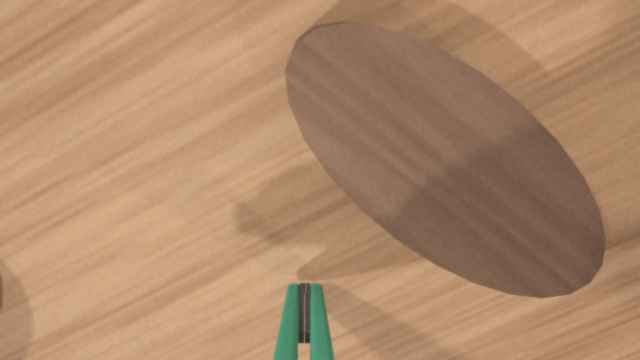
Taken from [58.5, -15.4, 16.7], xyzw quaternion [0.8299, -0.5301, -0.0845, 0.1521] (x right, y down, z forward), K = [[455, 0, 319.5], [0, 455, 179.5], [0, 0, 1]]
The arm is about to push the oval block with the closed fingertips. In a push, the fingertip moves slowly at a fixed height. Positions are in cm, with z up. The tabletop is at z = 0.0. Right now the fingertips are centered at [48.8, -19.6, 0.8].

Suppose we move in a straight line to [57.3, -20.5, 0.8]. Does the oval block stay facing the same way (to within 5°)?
No.
